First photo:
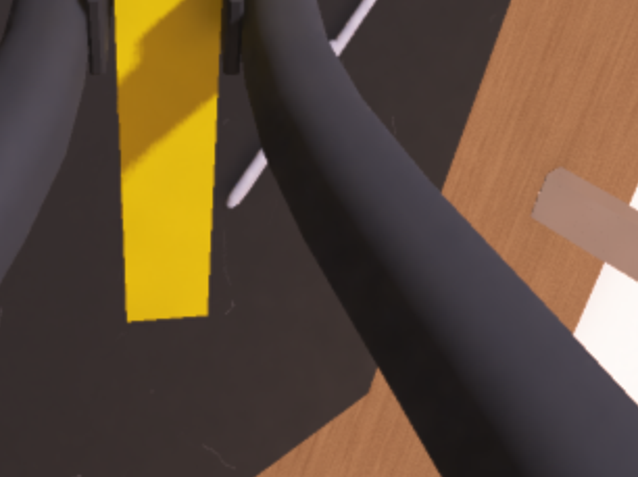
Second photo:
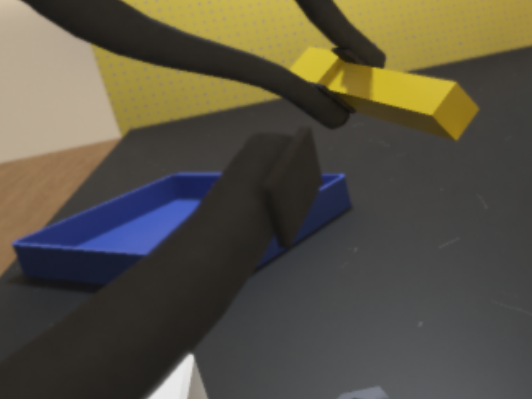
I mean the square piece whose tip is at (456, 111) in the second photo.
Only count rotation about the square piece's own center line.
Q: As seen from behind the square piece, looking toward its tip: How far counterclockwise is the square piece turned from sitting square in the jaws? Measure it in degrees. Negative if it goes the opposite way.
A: 5

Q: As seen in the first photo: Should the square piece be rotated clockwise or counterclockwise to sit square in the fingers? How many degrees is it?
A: 5° clockwise

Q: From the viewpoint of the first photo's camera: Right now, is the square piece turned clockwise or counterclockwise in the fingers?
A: counterclockwise
